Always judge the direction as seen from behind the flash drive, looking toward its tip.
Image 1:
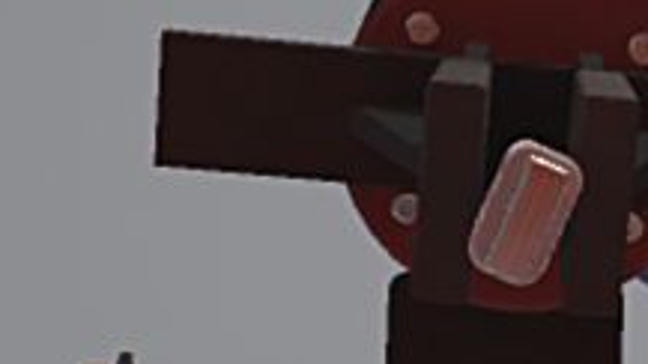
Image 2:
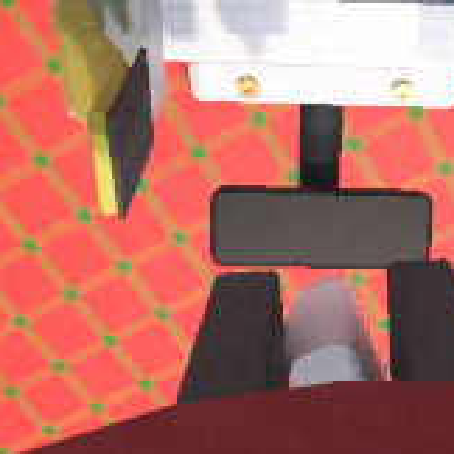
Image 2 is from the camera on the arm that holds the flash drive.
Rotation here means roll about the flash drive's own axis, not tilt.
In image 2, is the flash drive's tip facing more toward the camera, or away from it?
Away
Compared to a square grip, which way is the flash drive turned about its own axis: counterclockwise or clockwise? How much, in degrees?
Counterclockwise, 19.1°
